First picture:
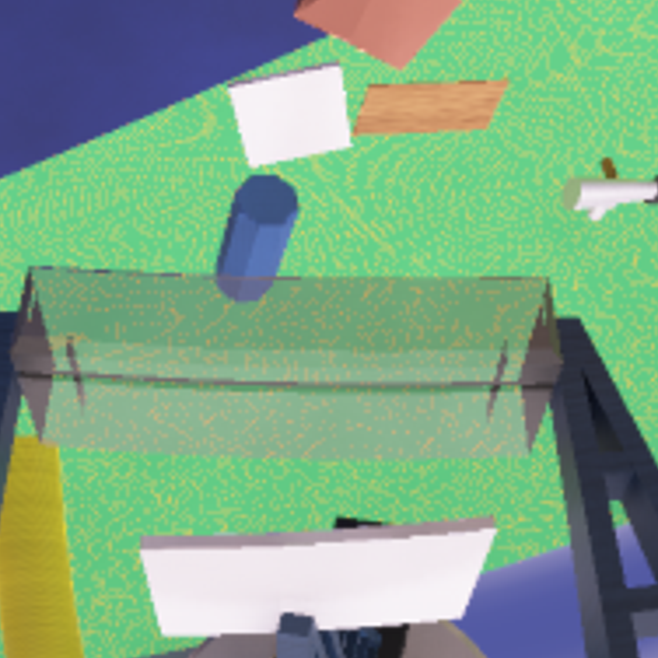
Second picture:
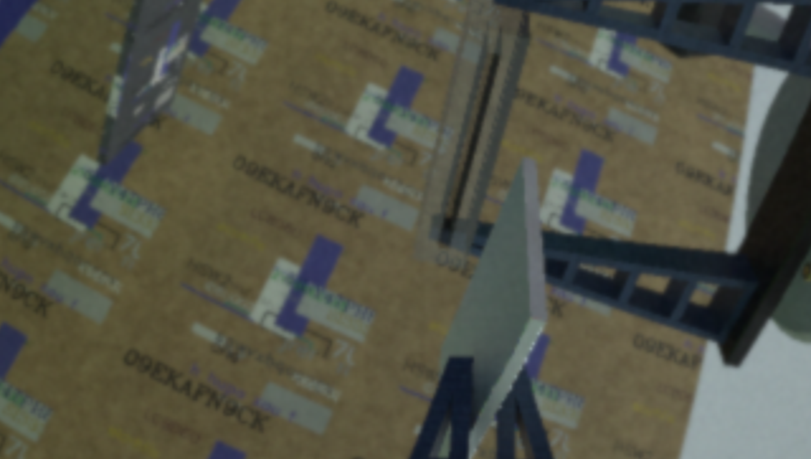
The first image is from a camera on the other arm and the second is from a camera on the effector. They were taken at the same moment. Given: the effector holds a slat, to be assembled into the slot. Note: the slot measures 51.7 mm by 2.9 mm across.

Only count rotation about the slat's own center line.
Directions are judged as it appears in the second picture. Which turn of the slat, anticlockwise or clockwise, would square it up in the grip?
Anticlockwise
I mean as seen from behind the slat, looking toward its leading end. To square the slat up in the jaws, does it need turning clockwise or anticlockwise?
Anticlockwise
